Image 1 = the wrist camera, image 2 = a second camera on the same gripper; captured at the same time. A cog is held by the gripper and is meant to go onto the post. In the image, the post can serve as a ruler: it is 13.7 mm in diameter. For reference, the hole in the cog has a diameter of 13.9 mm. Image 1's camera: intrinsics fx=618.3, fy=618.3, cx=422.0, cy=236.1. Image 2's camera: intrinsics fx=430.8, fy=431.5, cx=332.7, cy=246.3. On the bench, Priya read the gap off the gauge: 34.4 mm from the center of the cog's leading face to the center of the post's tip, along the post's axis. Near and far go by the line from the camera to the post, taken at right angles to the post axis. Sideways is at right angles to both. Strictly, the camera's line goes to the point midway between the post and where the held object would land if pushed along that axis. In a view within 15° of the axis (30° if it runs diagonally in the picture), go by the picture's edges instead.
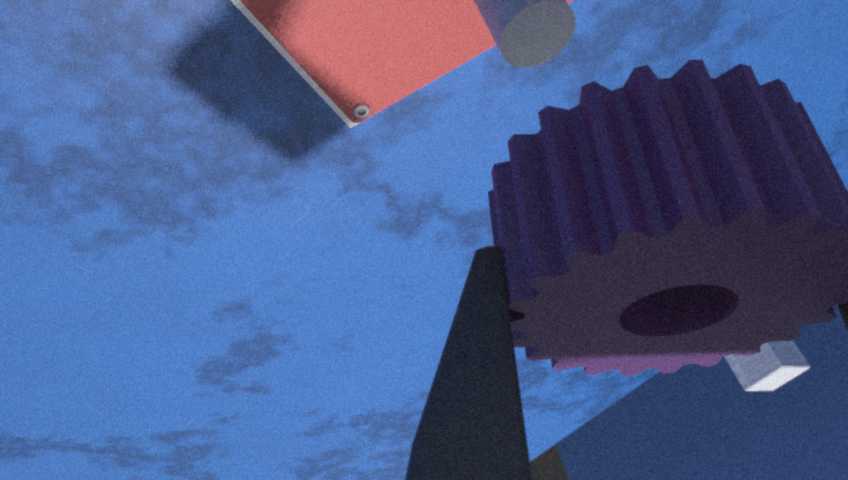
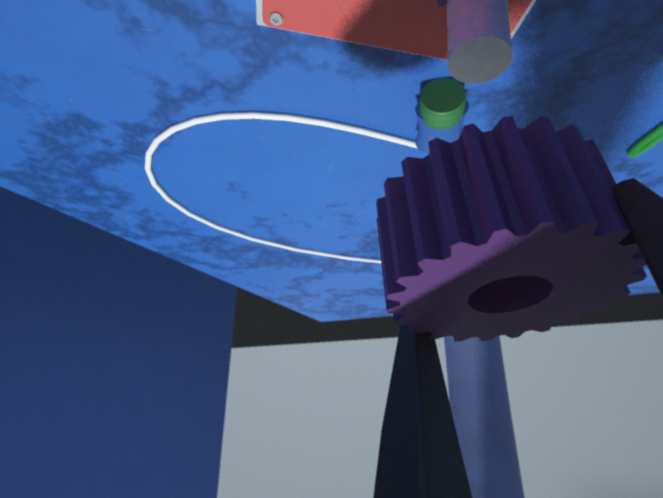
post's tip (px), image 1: [537, 35]
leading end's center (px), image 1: [639, 178]
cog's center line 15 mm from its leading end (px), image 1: [665, 271]
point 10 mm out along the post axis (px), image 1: [559, 73]
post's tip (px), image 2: [479, 61]
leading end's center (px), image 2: [482, 201]
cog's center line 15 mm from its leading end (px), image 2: [501, 266]
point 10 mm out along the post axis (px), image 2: [481, 96]
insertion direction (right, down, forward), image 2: [0.09, -0.92, 0.38]
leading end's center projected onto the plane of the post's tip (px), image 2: [476, 68]
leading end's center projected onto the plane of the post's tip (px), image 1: [548, 28]
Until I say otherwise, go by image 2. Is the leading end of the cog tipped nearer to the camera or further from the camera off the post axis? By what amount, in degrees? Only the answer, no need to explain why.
9 degrees further
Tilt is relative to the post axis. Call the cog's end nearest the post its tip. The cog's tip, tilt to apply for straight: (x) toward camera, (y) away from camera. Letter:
x
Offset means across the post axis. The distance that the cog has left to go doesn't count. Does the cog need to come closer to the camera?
Yes.
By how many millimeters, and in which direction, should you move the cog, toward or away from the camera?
2.0 mm toward the camera
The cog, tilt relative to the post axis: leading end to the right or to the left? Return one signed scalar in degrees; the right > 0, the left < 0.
-10
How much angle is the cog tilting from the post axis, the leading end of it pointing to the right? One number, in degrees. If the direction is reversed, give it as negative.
-10
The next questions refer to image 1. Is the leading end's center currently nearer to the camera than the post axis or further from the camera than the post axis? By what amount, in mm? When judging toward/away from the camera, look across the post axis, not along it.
0.1 mm nearer
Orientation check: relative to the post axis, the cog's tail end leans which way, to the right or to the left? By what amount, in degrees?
12 degrees left
